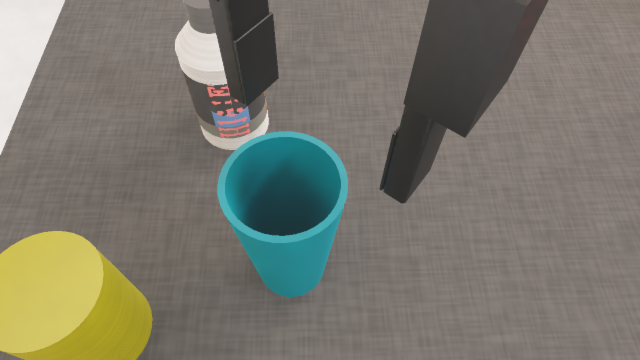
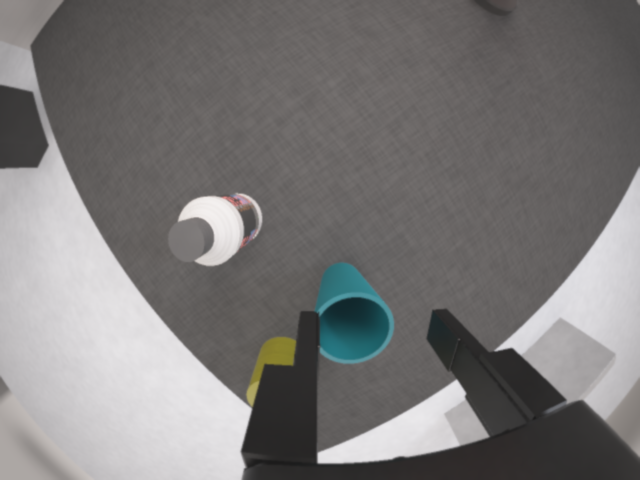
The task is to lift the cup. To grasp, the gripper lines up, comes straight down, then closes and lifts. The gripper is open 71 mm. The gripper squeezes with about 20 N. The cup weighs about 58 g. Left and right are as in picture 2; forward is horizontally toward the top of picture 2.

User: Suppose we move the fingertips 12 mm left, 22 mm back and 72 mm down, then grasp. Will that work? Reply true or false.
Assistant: true

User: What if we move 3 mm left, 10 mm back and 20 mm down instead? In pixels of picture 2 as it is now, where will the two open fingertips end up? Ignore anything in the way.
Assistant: [314, 325] and [412, 323]

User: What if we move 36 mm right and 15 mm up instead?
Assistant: [383, 338] and [485, 329]

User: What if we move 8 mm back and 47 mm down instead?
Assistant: [318, 305] and [406, 305]

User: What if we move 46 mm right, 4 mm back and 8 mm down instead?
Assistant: [389, 325] and [478, 318]

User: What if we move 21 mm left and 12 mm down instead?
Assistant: [287, 318] and [394, 318]

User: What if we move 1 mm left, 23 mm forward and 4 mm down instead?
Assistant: [317, 290] and [430, 290]

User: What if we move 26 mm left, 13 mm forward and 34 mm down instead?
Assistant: [282, 286] and [381, 288]

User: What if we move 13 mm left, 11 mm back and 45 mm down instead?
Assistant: [302, 311] and [391, 311]
